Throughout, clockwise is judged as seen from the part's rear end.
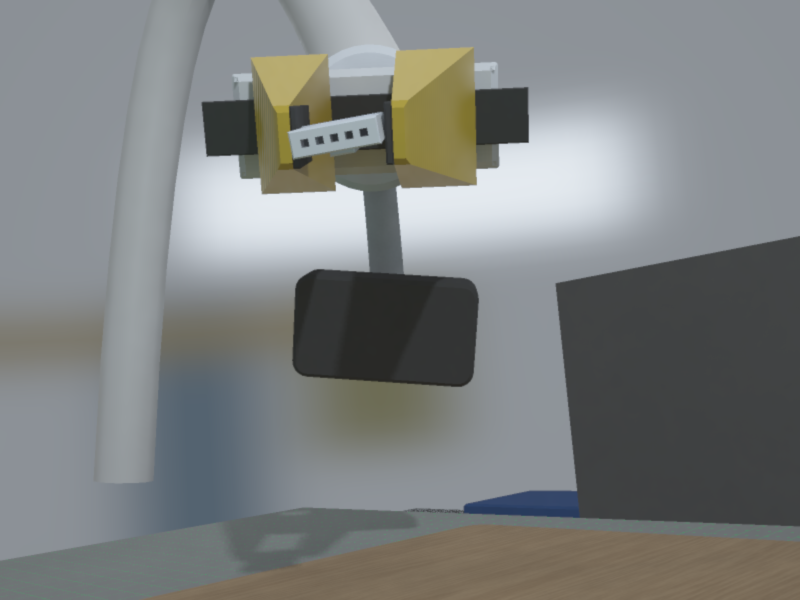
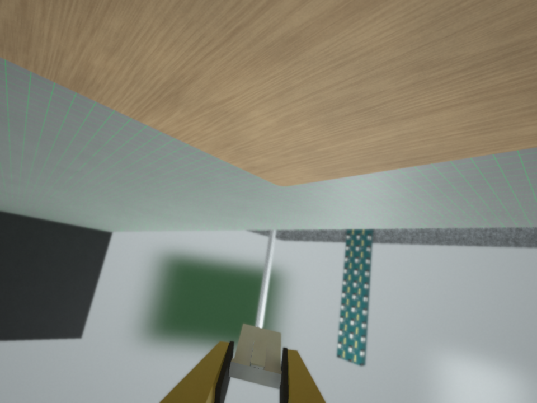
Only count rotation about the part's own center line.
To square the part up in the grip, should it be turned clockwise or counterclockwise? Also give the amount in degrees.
8 deg counterclockwise
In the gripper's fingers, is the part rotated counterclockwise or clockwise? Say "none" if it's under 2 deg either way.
clockwise
